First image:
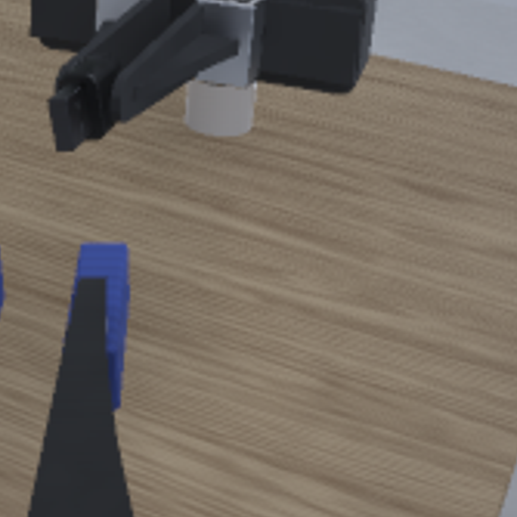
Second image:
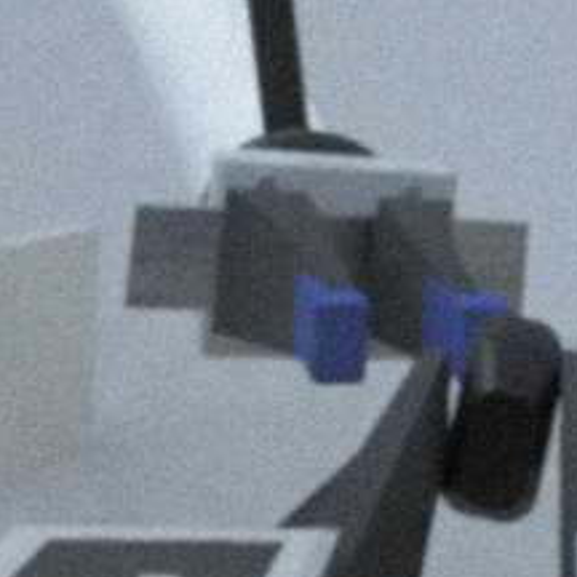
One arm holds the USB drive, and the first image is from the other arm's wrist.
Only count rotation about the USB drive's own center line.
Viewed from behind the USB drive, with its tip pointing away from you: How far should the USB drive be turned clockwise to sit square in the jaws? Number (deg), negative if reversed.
-12

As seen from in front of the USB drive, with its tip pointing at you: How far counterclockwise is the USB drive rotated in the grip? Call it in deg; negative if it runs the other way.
+12

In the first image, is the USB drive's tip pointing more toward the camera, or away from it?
Toward

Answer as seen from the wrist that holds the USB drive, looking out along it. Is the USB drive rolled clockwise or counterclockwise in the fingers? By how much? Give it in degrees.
Clockwise, 12°
